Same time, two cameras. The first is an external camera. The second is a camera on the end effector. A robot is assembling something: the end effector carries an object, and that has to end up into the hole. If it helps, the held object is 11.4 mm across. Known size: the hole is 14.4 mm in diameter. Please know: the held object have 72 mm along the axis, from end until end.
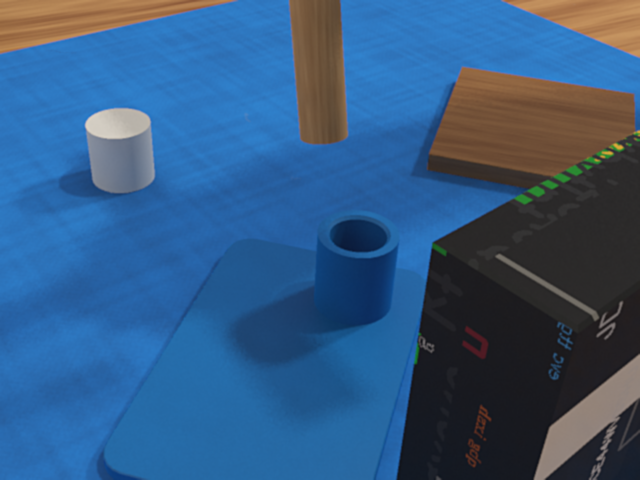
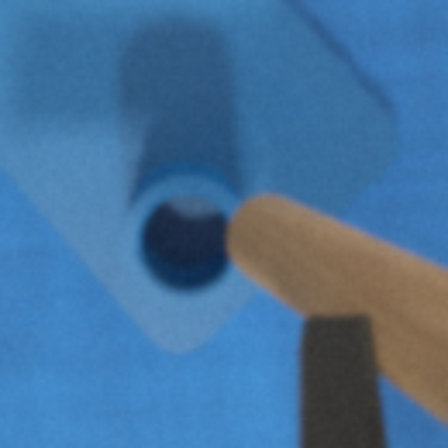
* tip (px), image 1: (323, 136)
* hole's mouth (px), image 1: (358, 233)
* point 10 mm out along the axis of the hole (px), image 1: (361, 199)
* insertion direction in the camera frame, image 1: [-0.04, 0.81, 0.59]
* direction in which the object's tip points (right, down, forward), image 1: [0.07, 0.89, 0.44]
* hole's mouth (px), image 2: (186, 242)
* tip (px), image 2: (267, 237)
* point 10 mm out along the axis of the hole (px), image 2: (187, 254)
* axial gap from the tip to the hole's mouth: 2.33 cm
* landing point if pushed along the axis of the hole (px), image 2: (255, 211)
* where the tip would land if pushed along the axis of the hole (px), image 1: (319, 216)
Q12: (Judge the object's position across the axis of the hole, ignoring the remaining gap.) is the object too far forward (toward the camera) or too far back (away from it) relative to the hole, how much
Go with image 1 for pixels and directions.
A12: too far back, 5.9 mm
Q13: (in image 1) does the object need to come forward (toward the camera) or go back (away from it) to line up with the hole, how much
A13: forward, 5.9 mm
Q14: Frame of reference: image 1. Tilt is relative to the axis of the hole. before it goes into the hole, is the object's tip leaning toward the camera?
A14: yes
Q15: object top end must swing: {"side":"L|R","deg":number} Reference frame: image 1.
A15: {"side":"R","deg":7}
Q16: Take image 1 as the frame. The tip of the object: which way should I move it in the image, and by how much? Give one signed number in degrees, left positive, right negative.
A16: 7°
